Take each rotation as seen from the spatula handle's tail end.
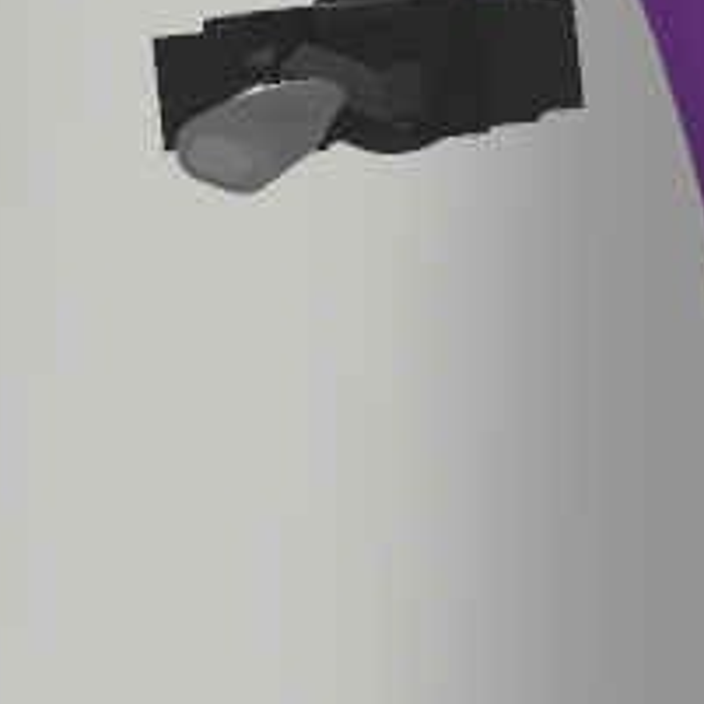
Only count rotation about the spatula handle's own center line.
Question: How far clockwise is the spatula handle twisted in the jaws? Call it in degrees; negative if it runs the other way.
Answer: -26
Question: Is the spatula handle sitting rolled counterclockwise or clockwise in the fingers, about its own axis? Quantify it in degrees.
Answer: Counterclockwise, 26 degrees
